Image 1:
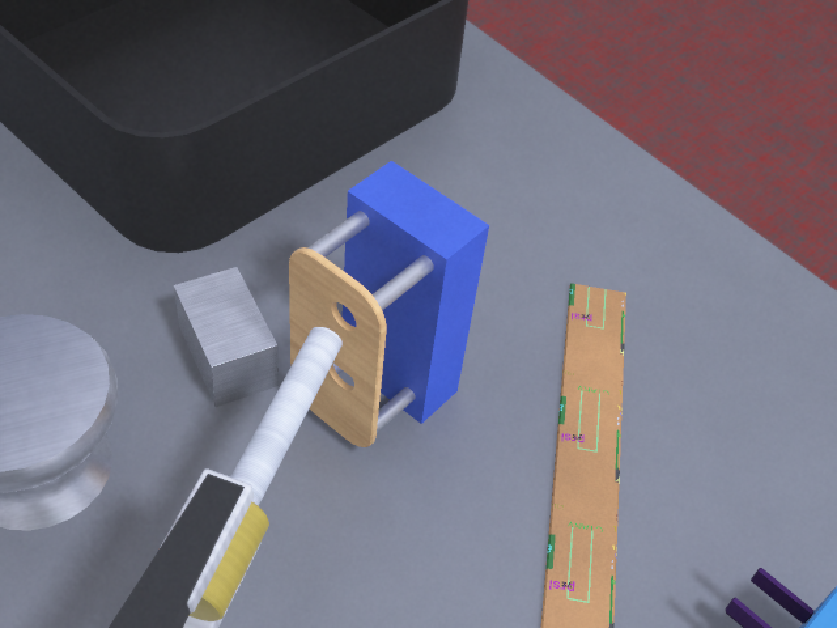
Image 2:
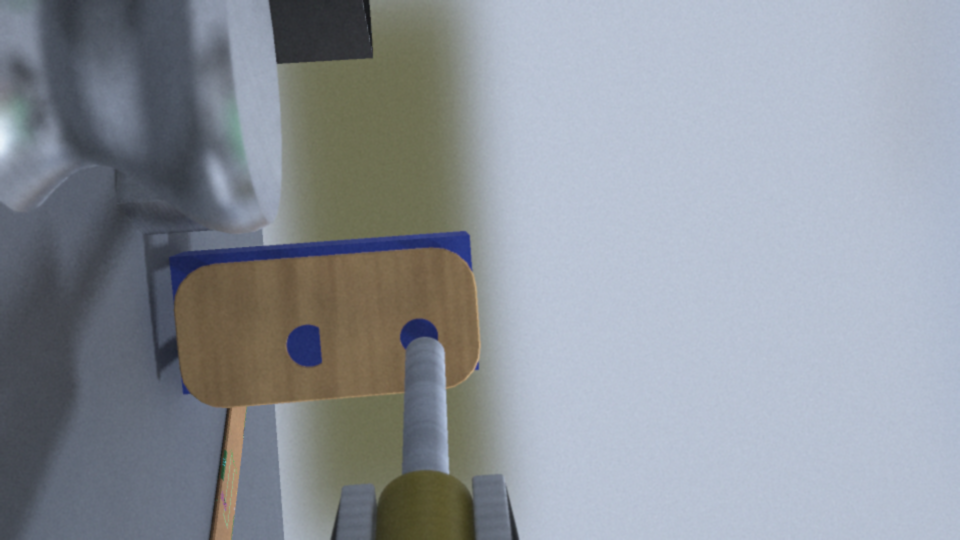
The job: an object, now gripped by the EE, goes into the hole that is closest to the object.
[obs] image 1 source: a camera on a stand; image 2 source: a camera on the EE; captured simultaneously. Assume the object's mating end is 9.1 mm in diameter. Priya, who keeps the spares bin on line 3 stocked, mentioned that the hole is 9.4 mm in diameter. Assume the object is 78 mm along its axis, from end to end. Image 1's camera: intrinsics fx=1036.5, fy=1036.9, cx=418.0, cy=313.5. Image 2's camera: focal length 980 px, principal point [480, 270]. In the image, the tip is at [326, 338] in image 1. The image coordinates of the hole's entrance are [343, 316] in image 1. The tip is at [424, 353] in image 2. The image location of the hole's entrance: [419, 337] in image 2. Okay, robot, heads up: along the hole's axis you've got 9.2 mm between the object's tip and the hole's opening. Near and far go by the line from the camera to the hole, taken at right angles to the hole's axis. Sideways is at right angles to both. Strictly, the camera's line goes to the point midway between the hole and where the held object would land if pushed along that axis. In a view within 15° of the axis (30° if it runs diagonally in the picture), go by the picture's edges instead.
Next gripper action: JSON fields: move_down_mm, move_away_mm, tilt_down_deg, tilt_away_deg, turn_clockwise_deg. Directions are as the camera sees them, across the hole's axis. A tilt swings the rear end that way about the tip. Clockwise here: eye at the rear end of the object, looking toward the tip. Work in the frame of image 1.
{"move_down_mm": -1.6, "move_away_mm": 2.0, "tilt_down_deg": -20, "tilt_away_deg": 8, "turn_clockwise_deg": 0}
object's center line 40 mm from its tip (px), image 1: [260, 461]
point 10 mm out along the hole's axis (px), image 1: [317, 337]
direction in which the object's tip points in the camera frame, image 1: [0.35, -0.73, 0.59]
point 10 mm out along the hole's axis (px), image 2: [420, 344]
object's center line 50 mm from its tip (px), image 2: [425, 494]
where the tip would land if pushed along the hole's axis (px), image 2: [424, 346]
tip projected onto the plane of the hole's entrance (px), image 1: [350, 319]
